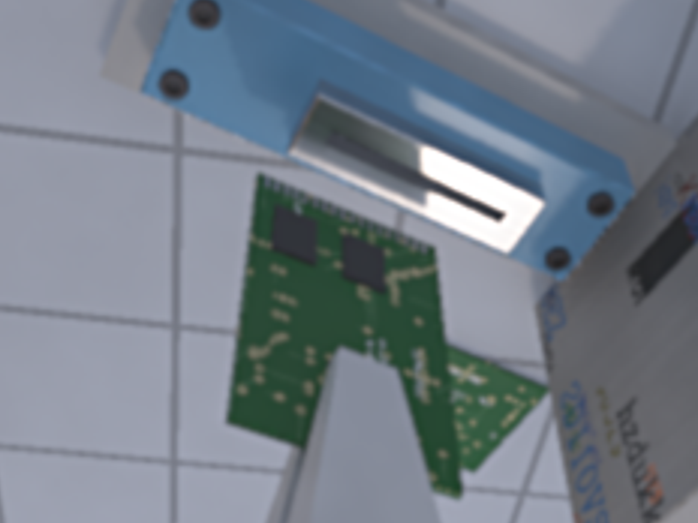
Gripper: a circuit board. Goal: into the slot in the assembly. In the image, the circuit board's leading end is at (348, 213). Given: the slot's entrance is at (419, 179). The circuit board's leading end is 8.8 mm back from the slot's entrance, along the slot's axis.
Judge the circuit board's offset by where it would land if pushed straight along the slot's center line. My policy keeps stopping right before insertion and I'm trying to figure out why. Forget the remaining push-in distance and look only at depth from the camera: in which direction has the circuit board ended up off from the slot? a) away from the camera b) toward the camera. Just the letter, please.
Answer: a
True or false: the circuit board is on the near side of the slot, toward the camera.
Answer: False
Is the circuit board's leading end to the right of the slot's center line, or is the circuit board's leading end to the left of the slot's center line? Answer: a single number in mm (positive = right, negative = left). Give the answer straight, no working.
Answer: -14.2
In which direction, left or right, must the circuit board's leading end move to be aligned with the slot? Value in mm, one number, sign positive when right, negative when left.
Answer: 14.2
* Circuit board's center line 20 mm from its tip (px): (348, 274)
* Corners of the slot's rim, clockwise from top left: (332, 130), (509, 212), (500, 224), (324, 144)
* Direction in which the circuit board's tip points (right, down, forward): [-0.04, -0.66, 0.75]
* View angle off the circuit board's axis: 34 deg
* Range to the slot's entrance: 21.0 cm
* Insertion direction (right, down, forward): [-0.02, -0.66, 0.75]
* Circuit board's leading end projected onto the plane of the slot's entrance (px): (349, 188)
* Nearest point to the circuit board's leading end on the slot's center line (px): (420, 203)
